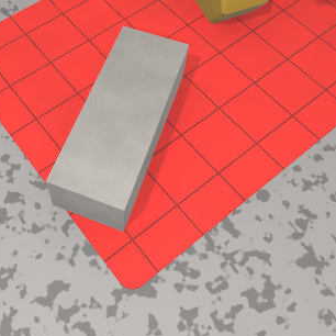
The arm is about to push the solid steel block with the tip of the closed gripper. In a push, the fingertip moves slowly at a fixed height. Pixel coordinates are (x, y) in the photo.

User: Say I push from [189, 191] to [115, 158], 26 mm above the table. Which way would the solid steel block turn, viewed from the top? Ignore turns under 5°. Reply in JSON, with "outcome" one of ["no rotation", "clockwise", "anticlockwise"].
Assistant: {"outcome": "clockwise"}
